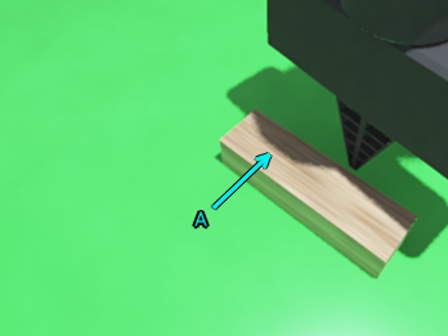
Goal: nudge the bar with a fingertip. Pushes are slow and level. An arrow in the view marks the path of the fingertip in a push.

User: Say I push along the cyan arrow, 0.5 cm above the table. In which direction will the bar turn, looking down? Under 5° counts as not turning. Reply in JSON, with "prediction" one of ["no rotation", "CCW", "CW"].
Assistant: {"prediction": "CW"}
